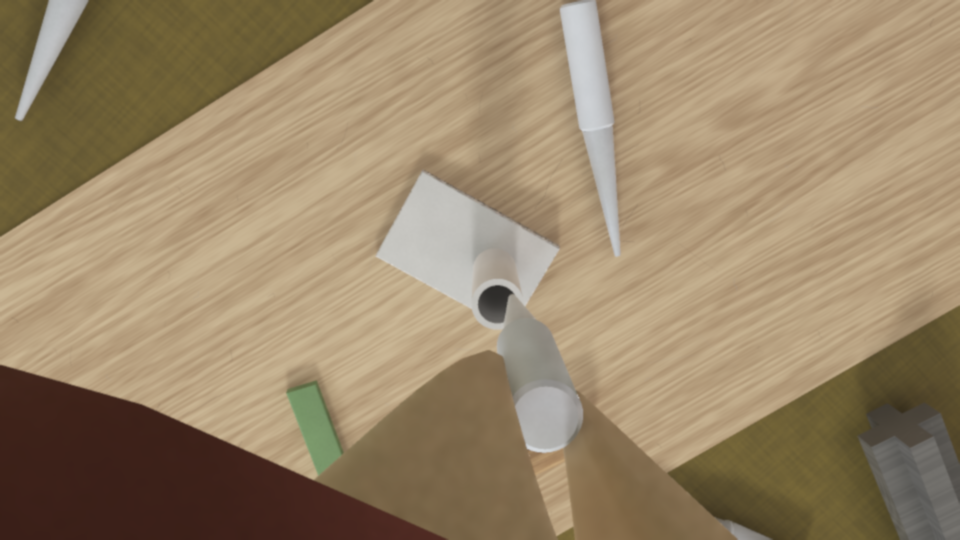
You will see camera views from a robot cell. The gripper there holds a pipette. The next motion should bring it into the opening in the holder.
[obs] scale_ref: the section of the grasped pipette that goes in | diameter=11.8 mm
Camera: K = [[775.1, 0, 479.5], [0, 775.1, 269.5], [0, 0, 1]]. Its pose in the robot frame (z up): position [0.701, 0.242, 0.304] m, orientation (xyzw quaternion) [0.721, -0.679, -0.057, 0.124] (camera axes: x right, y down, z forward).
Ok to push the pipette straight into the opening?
Not yet. Swing the pipette's tail end 2 degrees down in the image, pivoting on its tip. Shift the pipette 3.9 mm left and 7.6 mm down in the image. Then guide it straight in.

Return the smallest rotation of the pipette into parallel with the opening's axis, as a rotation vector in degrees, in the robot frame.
[-1, -2, 0]

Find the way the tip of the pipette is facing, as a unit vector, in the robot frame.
[-0.08, -0.07, -0.99]

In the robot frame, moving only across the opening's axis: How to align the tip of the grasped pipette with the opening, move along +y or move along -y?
+y

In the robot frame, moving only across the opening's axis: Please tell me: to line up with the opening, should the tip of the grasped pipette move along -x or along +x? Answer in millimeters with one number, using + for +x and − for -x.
-7.9

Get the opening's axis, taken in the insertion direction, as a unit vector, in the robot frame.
[-0.04, -0.09, -1.00]
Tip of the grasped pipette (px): x=512, y=298
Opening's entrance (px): x=497, y=304
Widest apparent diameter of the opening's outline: 40 px
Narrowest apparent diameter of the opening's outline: 38 px
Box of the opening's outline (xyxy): [477, 285, 517, 323]
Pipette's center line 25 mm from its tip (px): x=517, y=317
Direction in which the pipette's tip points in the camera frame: [-0.02, -0.18, 0.98]

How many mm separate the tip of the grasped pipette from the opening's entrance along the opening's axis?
Can't tell exactly from nearly end-on: about 2 to 28 mm. A look from the side would help.
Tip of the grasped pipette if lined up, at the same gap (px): x=499, y=322
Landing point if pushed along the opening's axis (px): x=509, y=281
